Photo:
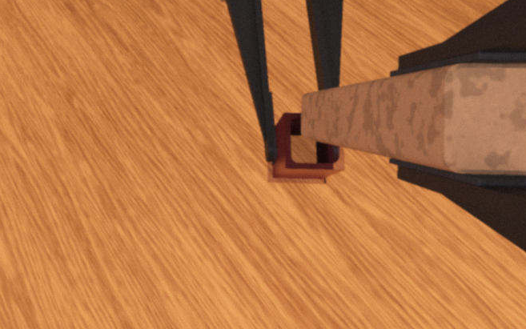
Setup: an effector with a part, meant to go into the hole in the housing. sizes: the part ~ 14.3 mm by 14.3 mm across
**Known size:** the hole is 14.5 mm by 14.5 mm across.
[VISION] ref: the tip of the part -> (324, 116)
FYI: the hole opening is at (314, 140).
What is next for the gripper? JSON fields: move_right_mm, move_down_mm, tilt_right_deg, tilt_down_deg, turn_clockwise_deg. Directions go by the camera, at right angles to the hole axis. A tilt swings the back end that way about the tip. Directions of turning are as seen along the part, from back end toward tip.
{"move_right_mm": -2.3, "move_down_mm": 6.5, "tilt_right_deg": -1, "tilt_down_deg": -13, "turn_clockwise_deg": 0}
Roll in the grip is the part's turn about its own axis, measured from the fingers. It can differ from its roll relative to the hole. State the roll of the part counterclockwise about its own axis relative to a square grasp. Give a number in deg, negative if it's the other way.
0.0
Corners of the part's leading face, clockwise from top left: (302, 94), (345, 95), (345, 137), (302, 136)
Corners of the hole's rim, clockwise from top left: (290, 117), (336, 118), (338, 163), (291, 162)
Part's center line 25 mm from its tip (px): (351, 116)
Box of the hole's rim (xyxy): [290, 117, 338, 163]
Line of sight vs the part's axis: 15.2°
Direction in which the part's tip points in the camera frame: [0.06, 0.02, 1.00]
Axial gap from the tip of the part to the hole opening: 6 mm
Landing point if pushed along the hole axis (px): (319, 120)
